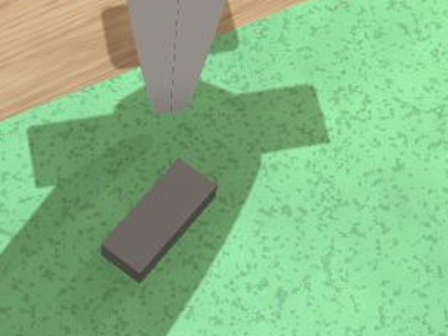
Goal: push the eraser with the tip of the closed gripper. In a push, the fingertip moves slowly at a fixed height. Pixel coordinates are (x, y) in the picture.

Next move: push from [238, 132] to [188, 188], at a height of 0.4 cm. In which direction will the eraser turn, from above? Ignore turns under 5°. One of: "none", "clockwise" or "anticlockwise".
none
